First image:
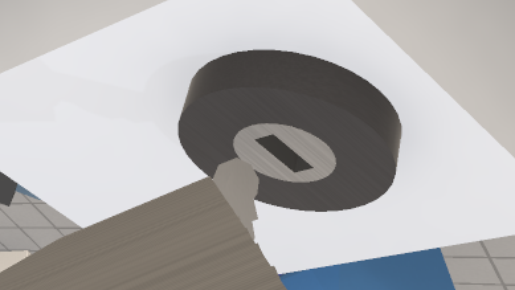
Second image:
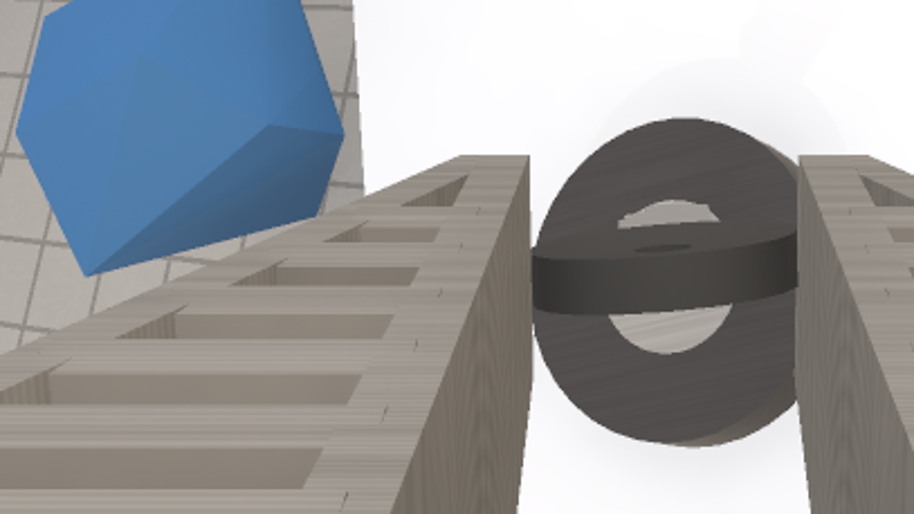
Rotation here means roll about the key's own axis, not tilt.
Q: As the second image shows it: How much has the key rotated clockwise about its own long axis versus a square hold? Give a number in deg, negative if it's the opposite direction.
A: -5

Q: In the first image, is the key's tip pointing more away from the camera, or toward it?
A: away
